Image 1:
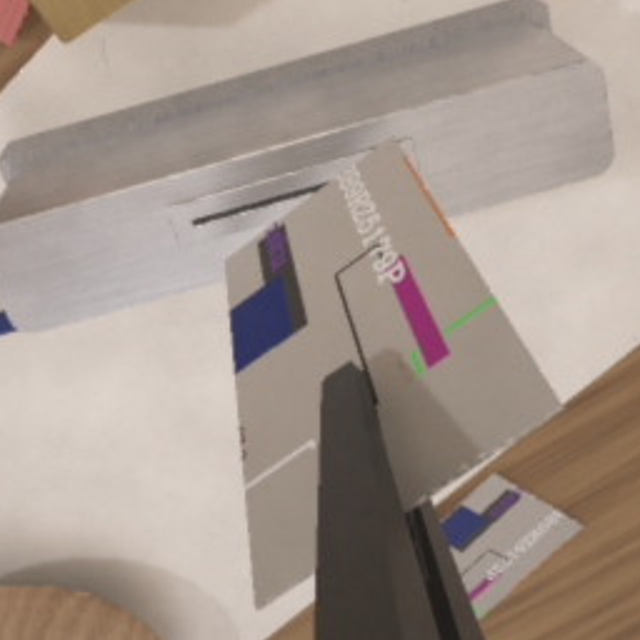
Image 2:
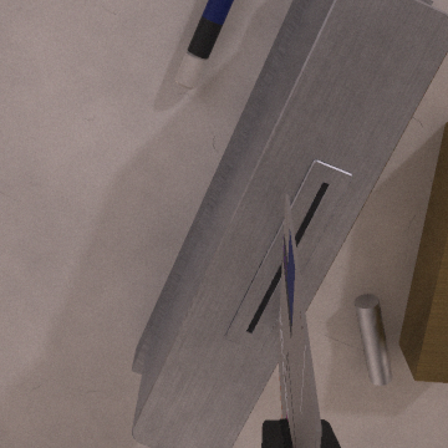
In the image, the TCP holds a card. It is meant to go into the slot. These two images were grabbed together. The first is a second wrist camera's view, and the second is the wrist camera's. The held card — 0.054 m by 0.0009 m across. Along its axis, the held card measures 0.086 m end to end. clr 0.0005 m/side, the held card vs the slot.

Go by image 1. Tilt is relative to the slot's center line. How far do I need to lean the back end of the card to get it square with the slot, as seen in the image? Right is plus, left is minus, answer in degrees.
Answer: -2.4°
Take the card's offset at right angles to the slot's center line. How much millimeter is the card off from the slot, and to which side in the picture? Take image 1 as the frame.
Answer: 3 mm to the right
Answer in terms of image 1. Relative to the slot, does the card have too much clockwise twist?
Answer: No.
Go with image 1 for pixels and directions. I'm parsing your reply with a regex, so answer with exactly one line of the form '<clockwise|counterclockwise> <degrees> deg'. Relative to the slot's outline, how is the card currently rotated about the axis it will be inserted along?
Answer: counterclockwise 22.5 deg
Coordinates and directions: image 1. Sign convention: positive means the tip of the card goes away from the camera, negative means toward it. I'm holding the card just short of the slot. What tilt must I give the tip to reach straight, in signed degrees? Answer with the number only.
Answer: 1.6
